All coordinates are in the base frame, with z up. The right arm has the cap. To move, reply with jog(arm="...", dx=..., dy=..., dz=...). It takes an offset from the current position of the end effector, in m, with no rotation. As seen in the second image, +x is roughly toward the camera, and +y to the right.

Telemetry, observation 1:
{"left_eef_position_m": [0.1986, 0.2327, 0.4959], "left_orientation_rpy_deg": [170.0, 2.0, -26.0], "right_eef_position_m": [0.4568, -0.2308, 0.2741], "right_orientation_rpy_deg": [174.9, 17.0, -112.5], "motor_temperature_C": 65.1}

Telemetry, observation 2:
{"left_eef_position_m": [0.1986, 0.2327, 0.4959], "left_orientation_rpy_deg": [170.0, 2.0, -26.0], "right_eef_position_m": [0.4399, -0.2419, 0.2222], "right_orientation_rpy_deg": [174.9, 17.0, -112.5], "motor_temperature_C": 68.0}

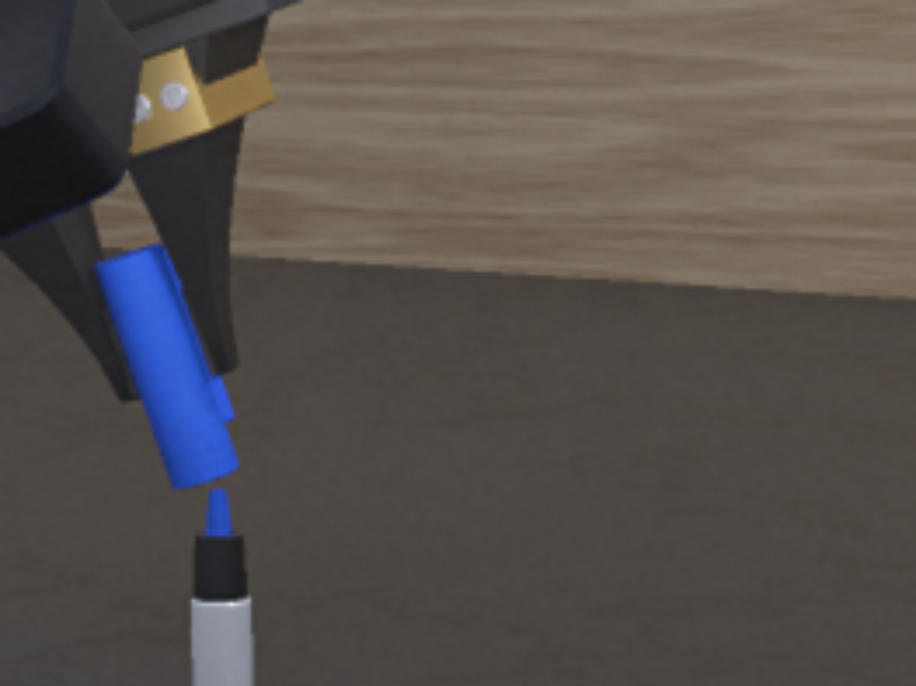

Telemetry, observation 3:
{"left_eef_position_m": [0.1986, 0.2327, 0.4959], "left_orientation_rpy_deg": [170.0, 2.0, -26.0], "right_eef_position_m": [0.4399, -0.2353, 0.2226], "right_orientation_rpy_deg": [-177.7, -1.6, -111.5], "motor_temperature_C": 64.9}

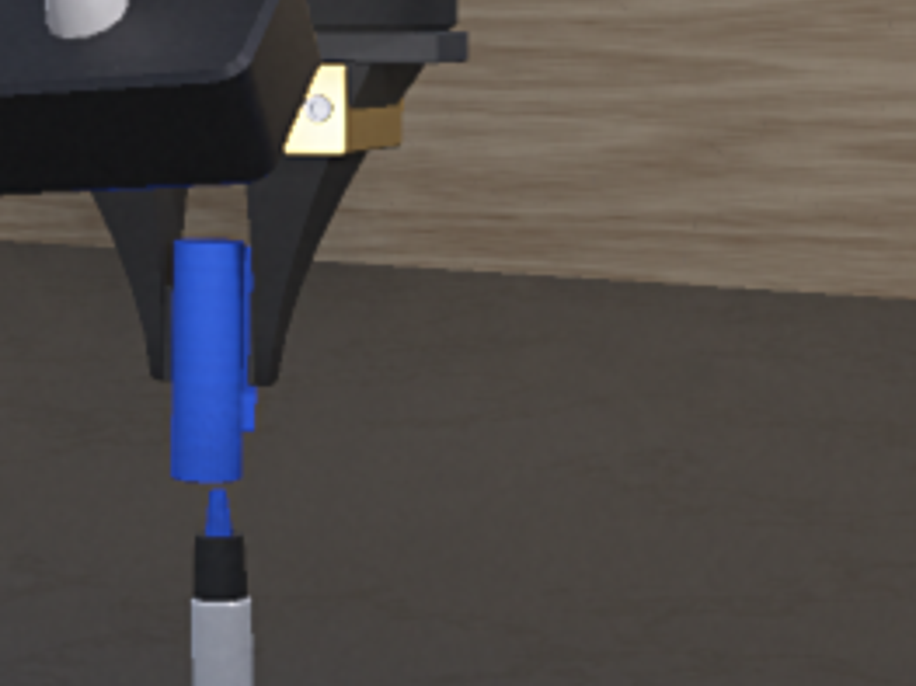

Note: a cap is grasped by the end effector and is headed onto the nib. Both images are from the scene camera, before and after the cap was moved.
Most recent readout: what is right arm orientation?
[-177.7, -1.6, -111.5]
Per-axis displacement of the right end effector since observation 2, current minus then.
[0.0000, 0.0066, 0.0004]
